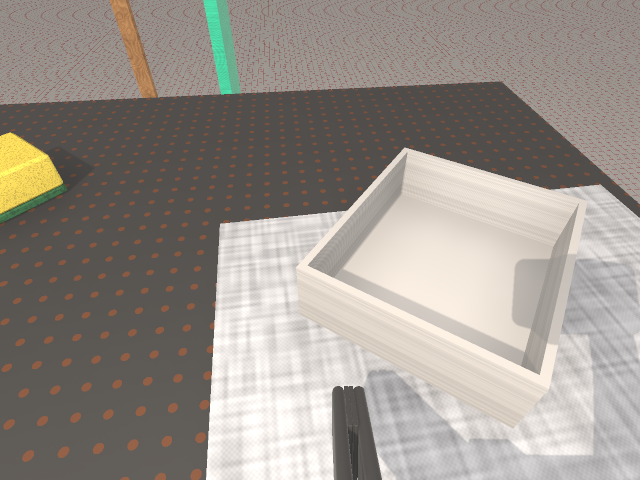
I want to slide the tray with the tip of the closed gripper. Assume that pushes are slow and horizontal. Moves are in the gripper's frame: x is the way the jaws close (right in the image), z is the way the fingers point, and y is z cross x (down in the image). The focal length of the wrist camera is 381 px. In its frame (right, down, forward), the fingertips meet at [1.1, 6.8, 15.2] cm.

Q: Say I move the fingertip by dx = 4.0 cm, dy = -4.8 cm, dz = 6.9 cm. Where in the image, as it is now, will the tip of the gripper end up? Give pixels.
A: [413, 258]

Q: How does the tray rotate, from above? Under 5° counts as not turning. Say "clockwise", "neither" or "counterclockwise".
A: clockwise

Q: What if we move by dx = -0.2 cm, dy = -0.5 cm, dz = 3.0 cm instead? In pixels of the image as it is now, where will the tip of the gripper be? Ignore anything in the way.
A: [340, 362]

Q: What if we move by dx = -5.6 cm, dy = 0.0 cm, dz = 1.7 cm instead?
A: [219, 388]

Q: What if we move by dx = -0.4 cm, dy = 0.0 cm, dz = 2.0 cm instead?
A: [335, 384]

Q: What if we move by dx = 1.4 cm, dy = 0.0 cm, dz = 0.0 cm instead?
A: [383, 410]

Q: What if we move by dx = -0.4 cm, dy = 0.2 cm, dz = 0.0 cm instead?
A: [339, 414]

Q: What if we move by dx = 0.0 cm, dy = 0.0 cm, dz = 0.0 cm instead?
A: [349, 410]
